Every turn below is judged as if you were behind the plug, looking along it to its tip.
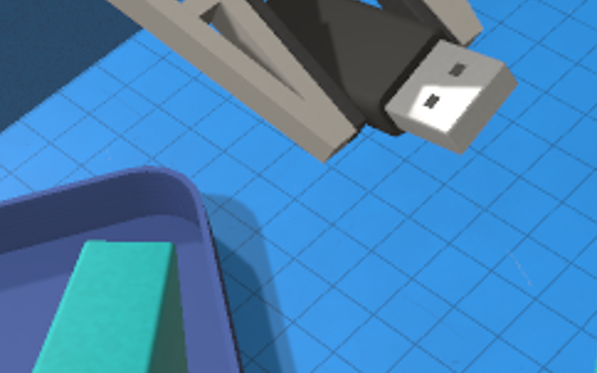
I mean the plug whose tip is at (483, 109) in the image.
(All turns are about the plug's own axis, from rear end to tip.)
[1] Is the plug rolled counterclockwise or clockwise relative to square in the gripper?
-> clockwise
